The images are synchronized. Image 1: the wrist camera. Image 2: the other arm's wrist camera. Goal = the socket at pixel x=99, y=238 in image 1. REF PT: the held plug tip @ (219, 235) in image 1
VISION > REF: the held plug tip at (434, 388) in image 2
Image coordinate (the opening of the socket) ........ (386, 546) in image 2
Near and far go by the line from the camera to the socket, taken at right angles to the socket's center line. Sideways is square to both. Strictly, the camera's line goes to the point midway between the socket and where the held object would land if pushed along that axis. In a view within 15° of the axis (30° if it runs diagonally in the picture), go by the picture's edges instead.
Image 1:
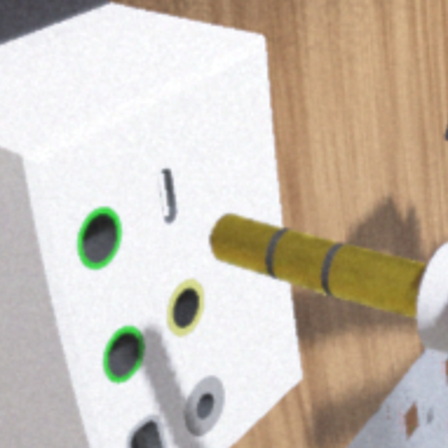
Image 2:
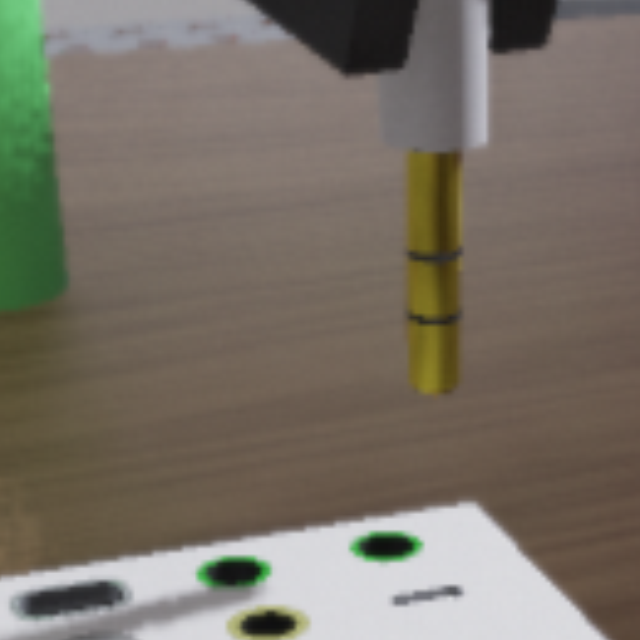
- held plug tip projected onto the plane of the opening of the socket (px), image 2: (436, 543)
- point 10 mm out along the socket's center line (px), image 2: (384, 471)
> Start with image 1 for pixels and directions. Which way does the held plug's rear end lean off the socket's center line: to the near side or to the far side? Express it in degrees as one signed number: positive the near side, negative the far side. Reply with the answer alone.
-1
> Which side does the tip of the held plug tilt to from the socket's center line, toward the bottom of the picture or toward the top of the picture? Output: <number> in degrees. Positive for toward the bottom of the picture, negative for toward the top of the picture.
0
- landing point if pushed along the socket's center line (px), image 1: (99, 194)
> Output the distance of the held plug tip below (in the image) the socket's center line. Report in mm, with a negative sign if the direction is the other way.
-5.6
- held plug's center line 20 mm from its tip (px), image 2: (433, 224)
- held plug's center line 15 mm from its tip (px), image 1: (324, 265)
